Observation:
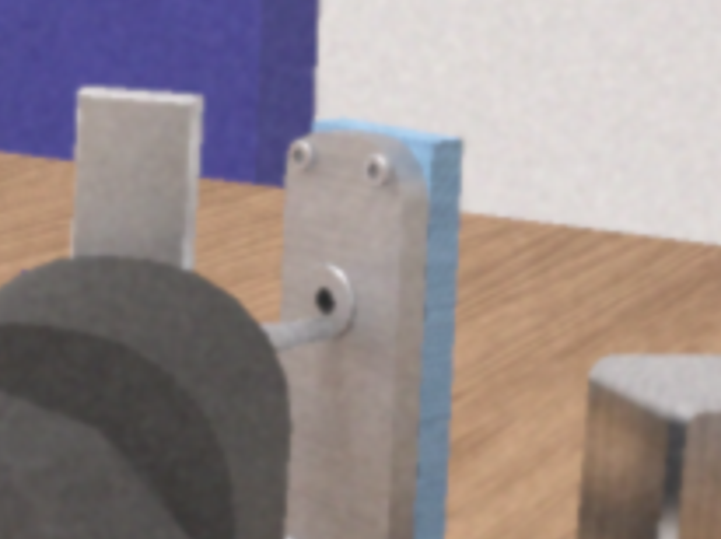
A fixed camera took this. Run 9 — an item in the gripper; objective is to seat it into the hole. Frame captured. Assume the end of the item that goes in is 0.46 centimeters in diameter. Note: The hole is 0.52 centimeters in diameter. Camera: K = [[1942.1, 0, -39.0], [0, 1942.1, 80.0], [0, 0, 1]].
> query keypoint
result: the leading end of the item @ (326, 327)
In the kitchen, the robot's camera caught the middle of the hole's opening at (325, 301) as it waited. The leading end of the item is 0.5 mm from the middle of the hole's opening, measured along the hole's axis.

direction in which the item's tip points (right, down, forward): [0.86, -0.09, 0.50]
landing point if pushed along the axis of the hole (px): (328, 327)
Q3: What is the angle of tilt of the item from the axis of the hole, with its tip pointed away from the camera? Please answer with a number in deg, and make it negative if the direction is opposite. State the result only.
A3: -4
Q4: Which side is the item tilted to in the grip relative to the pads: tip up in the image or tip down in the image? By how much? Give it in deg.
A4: 3° up
